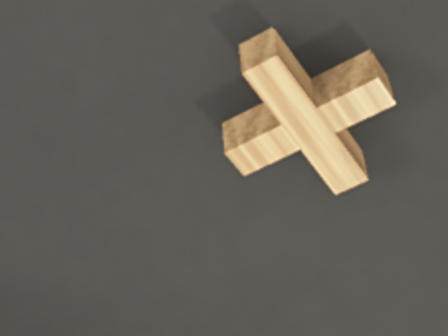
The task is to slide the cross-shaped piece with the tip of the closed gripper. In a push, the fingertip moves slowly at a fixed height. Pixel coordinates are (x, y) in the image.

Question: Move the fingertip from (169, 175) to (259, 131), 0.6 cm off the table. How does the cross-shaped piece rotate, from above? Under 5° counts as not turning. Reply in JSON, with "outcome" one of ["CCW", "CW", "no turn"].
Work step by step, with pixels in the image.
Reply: In the image, it goes mostly right.
The center of mass is at (305, 114). Projected to the push's height, it's at (304, 109).
The push's line passes through the center of mass.
Pushing right, through the center of mass, slides it with almost no turn.
Answer: {"outcome": "no turn"}
